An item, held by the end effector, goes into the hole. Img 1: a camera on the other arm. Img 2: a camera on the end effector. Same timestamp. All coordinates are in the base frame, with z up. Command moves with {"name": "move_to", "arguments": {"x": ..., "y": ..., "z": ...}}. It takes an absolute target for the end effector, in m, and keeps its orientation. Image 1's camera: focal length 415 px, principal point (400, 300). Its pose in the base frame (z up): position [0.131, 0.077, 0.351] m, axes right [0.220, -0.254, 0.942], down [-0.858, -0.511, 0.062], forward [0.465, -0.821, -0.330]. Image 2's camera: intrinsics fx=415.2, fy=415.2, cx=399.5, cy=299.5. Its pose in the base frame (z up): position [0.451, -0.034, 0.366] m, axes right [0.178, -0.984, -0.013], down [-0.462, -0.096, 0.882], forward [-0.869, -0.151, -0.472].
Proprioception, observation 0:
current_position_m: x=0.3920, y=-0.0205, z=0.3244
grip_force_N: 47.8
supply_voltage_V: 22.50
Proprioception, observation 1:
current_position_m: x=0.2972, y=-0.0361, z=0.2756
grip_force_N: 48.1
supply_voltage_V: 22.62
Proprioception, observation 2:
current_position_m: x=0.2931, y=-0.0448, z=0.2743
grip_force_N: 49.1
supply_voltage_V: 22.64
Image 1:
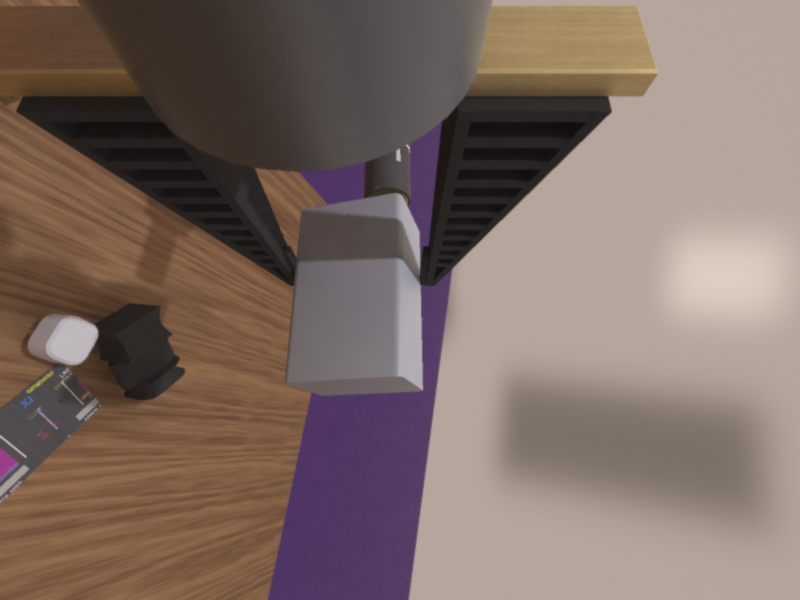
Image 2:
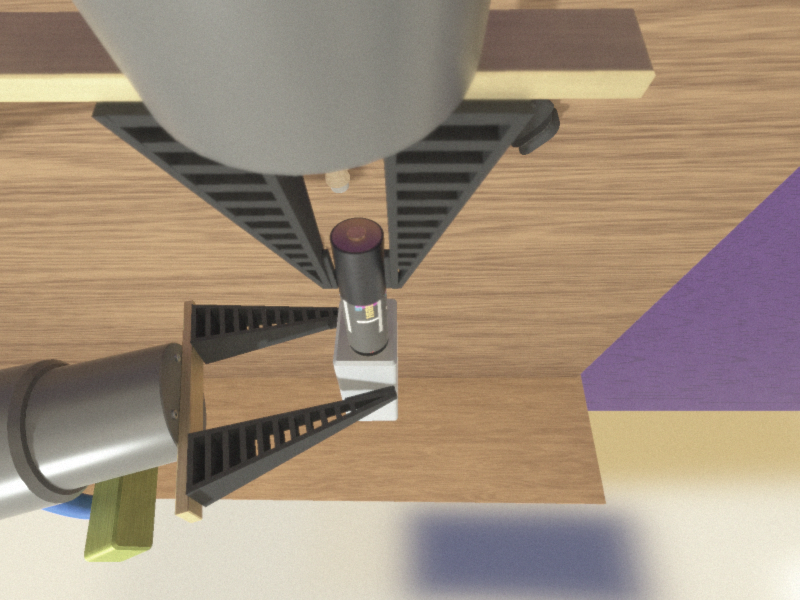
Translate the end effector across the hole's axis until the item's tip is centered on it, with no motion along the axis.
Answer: {"name": "move_to", "arguments": {"x": 0.2924, "y": -0.0445, "z": 0.2708}}
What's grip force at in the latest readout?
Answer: 49.1 N
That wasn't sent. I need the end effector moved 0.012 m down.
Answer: {"name": "move_to", "arguments": {"x": 0.2931, "y": -0.0448, "z": 0.2623}}
